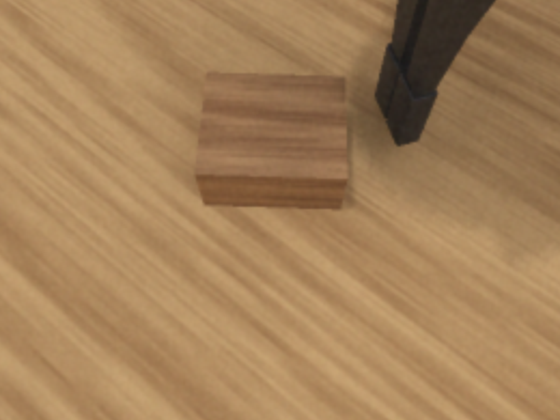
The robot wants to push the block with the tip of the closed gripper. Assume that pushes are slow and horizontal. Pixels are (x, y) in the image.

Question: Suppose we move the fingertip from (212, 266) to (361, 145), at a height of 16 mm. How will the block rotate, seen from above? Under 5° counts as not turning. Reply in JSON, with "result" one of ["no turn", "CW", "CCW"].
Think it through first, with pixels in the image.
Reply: In the image, it goes mostly right.
The center of mass is at (274, 141). Projected to the push's height, it's at (273, 133).
The push's line passes below the center of mass.
Pushing right, below the center of mass, turns it counterclockwise.
Answer: {"result": "CCW"}
